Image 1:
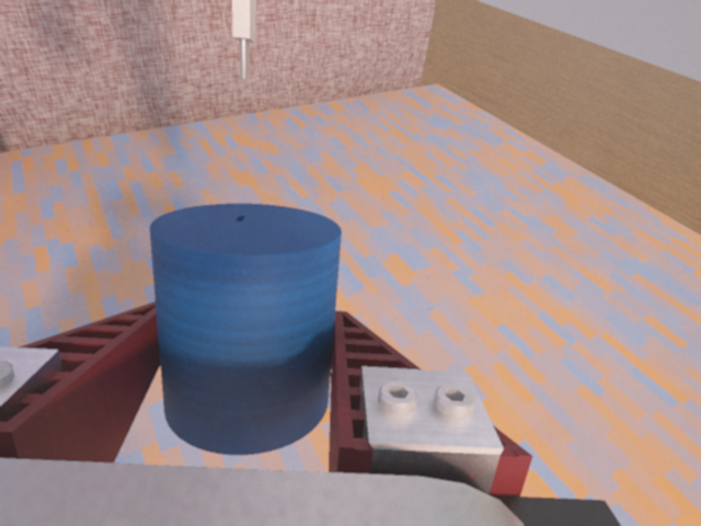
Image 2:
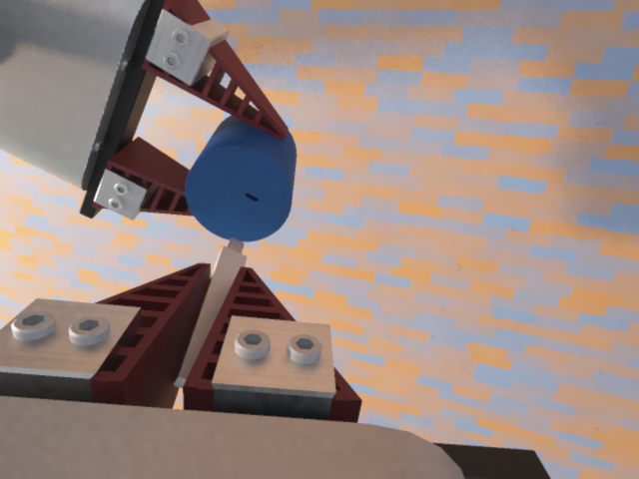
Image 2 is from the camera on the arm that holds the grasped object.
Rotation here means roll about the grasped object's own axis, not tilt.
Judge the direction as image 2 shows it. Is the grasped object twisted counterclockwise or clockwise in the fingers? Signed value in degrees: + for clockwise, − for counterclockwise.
24

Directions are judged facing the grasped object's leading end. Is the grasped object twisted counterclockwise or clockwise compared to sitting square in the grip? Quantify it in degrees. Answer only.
24° counterclockwise

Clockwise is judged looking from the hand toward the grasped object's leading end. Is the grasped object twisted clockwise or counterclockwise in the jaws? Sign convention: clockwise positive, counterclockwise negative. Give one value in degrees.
24

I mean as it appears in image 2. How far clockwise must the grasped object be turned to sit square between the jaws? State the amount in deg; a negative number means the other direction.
-24
